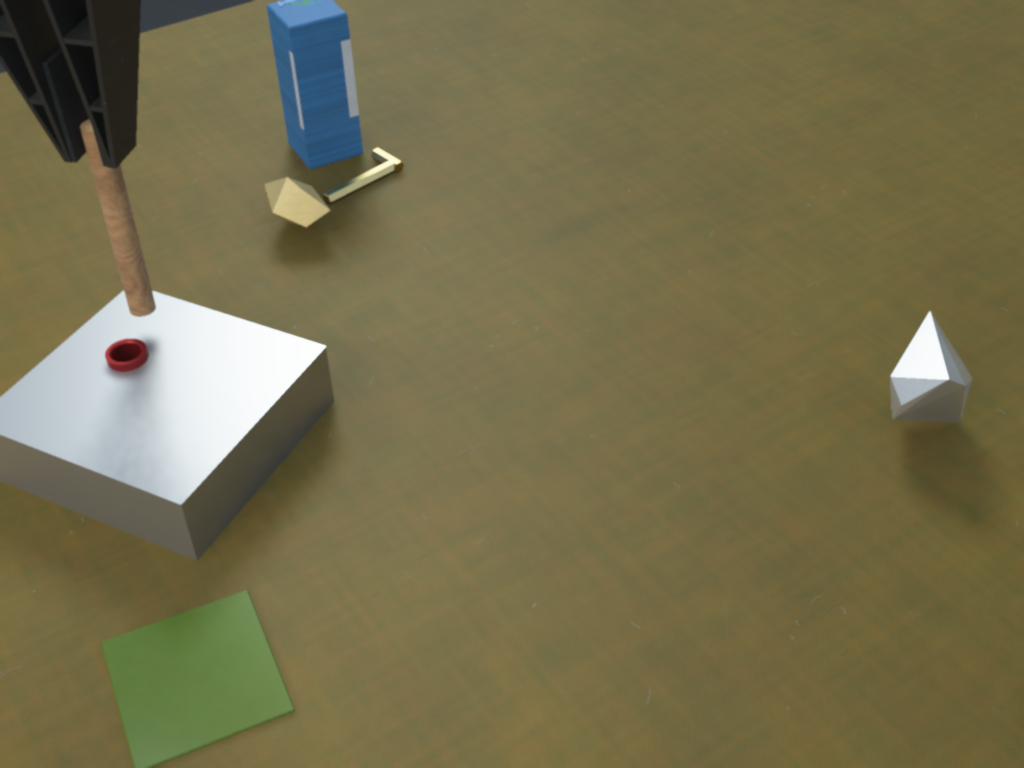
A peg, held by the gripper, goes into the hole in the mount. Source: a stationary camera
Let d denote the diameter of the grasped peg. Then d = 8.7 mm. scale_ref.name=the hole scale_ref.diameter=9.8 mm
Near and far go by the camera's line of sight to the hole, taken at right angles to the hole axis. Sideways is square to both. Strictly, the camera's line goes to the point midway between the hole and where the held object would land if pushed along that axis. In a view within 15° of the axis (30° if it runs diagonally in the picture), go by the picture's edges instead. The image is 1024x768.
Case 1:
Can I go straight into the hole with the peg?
Not yet. Shift the peg 9.0 mm left and 12.9 mm towards the camera. Then guide it straight in.
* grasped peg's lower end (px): (142, 308)
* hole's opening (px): (125, 351)
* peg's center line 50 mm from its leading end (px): (109, 179)
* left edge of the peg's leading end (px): (129, 311)
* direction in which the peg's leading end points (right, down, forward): [0.01, 0.76, 0.65]
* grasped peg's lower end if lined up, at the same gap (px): (121, 338)
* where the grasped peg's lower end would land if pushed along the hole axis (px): (146, 321)
